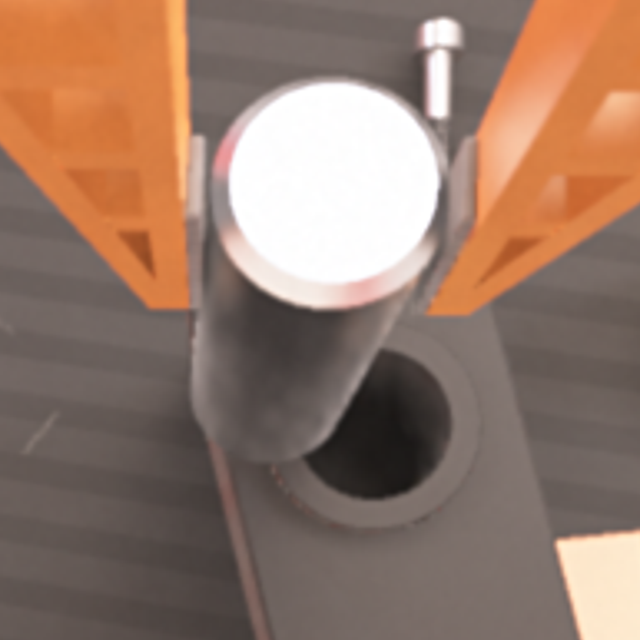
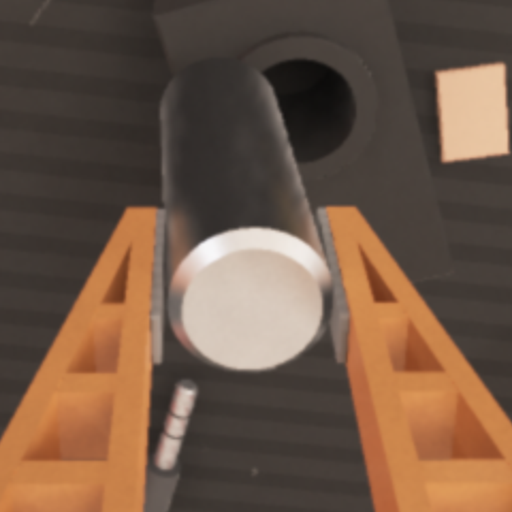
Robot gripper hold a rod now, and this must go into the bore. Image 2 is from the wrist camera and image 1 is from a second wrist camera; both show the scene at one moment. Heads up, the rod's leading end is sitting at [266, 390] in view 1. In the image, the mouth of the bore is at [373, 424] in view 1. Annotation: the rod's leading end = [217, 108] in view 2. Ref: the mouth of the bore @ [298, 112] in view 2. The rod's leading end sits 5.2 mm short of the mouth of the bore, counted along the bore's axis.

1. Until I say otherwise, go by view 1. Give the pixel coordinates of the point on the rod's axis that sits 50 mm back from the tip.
[304, 271]
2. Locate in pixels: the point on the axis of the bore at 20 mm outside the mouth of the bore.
[390, 393]
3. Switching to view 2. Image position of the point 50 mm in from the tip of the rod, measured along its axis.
[238, 228]
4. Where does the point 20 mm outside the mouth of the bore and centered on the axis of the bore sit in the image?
[307, 156]
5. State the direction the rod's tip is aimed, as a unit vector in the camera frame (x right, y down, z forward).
[-0.04, -0.33, 0.94]
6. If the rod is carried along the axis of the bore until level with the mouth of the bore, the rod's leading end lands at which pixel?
[217, 97]
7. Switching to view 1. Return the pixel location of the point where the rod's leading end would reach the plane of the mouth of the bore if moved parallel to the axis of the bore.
[264, 398]
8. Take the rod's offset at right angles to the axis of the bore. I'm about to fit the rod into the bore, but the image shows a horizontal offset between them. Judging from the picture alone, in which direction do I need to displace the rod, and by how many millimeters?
Right, 17.0 mm.
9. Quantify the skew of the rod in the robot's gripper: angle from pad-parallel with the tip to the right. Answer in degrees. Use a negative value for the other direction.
-3
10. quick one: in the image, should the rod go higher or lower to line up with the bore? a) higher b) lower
b
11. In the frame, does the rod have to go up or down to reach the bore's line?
It has to go down in the frame.
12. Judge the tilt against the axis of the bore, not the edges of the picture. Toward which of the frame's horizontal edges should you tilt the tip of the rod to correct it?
Toward the top edge
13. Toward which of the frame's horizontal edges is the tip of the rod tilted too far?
Toward the bottom edge
